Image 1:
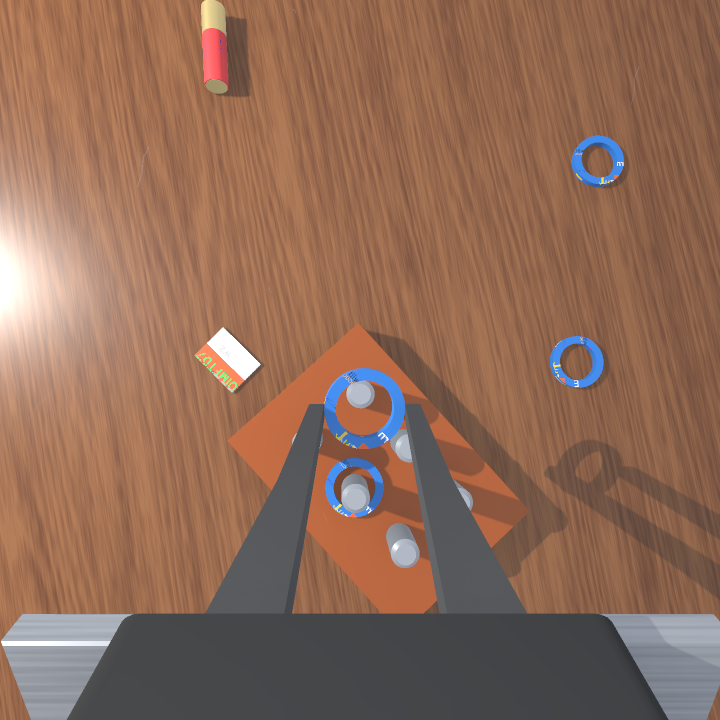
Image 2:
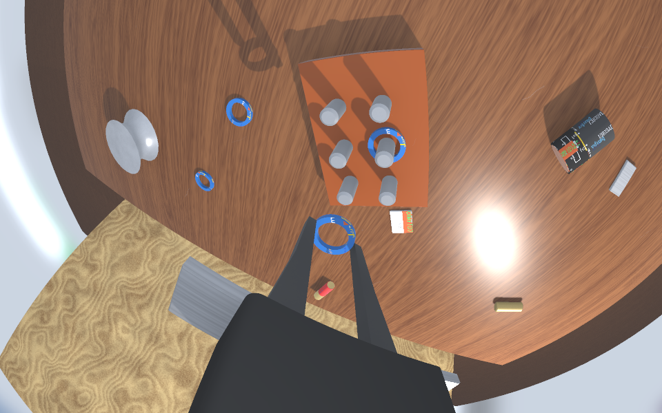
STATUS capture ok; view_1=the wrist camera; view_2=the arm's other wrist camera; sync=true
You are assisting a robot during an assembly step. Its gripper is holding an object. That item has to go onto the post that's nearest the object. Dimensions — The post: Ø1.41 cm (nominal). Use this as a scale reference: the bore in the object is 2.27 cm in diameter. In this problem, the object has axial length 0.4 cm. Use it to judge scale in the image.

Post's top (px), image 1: [360, 394]
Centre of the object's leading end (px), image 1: [363, 407]
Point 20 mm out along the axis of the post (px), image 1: [362, 394]
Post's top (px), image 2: [344, 199]
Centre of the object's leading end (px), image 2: [333, 233]
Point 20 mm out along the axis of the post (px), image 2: [338, 214]
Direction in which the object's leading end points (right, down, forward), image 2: [0.22, -0.46, 0.86]
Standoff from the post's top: 0.0442 m
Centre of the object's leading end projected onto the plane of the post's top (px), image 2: [347, 196]
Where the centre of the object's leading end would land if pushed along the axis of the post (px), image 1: [360, 403]
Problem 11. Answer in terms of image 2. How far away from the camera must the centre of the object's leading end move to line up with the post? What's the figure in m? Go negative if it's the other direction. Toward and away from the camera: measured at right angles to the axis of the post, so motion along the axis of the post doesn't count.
0.0042
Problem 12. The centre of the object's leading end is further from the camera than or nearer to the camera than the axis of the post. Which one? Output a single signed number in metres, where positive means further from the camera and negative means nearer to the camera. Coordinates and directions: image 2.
-0.0042
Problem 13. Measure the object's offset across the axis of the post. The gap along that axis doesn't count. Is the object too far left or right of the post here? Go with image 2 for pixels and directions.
right
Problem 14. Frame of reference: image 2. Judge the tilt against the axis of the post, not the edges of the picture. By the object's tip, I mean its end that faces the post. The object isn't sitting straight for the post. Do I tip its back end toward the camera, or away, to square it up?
Away
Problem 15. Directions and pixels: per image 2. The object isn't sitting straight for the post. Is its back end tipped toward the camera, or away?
Toward
